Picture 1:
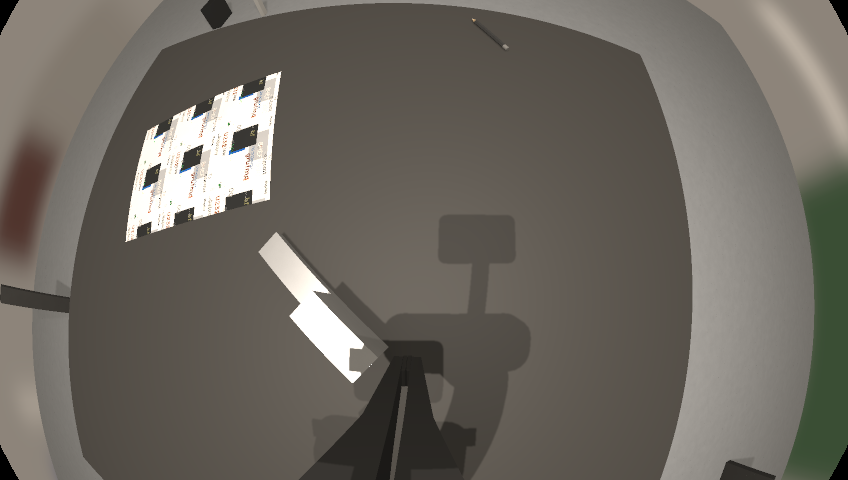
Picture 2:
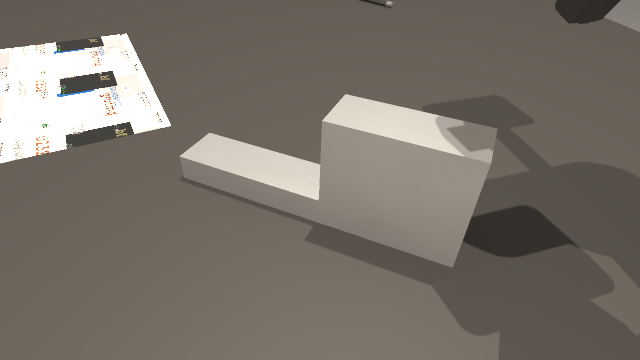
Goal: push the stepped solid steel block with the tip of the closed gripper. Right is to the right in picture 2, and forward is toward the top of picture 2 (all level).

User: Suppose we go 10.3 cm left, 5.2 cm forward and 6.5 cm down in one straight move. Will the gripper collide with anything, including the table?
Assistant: No
